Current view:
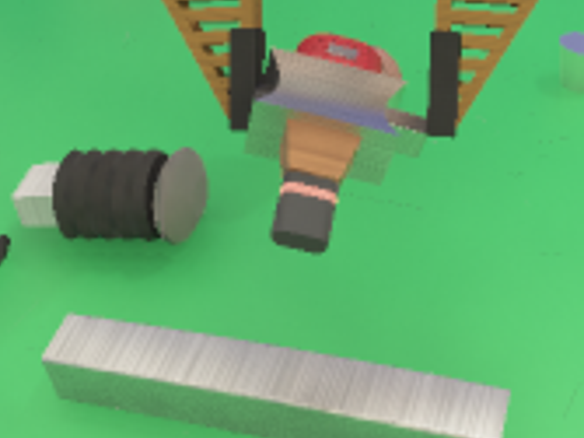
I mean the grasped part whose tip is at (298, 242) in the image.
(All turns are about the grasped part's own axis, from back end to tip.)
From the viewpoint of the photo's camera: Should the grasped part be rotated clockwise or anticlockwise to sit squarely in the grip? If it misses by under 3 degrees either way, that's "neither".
Anticlockwise
